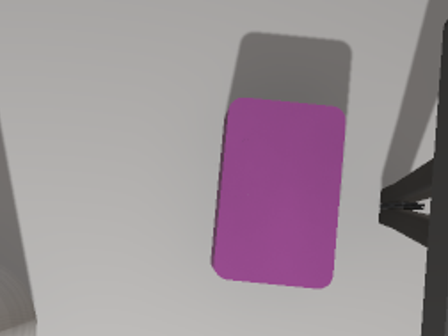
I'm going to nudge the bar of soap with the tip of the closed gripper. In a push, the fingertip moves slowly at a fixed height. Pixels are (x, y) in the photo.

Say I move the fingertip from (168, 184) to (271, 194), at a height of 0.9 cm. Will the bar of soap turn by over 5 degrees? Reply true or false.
false
